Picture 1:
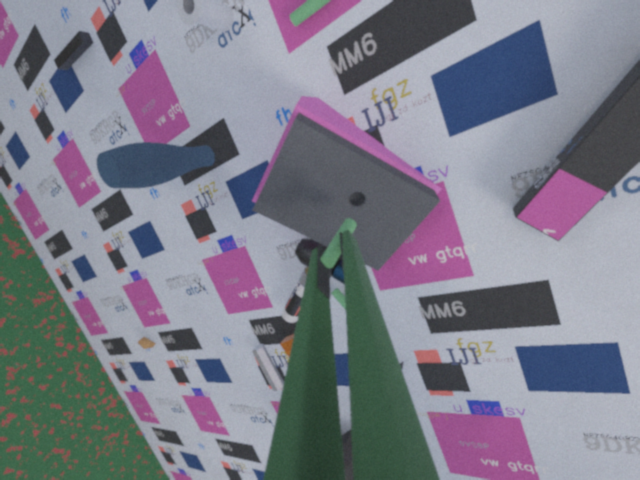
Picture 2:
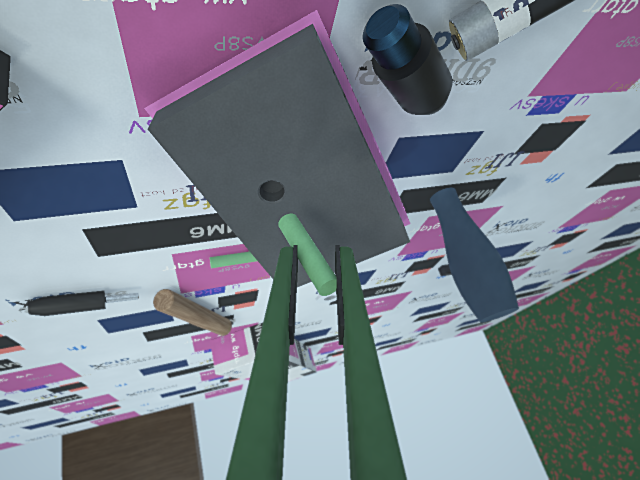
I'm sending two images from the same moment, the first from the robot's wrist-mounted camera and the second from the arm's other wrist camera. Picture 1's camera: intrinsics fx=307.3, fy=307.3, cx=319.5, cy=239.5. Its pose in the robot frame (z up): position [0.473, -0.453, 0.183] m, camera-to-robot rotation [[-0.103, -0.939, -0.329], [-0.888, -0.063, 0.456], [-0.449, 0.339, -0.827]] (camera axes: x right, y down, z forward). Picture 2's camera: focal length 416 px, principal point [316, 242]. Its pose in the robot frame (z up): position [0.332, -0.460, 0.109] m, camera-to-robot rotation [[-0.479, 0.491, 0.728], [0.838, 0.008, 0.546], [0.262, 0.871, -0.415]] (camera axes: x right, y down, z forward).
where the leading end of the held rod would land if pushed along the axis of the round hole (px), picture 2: [286, 188]
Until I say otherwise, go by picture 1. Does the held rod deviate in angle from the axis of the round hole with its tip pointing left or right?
right
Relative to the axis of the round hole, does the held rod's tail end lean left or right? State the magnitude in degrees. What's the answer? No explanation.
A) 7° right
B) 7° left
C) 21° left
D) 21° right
C
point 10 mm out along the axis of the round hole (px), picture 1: [357, 208]
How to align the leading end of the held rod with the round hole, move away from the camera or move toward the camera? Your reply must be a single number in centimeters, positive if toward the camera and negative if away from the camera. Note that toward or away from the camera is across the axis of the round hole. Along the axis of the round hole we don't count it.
+0.36
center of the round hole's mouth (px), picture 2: [272, 192]
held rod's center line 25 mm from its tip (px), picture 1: [330, 257]
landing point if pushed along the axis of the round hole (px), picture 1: [350, 205]
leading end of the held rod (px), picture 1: [350, 223]
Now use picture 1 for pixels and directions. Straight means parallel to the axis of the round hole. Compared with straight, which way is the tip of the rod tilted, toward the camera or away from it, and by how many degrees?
Toward the camera, 6°
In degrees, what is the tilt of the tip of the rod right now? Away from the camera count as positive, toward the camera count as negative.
-6°
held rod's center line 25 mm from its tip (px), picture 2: [323, 278]
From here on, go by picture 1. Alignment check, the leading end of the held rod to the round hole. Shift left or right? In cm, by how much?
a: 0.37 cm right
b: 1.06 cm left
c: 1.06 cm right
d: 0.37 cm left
a
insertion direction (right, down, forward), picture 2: [-0.08, -0.65, 0.75]
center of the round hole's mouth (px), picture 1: [357, 199]
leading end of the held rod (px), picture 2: [287, 221]
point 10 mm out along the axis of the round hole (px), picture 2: [272, 209]
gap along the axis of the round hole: 1.85 cm
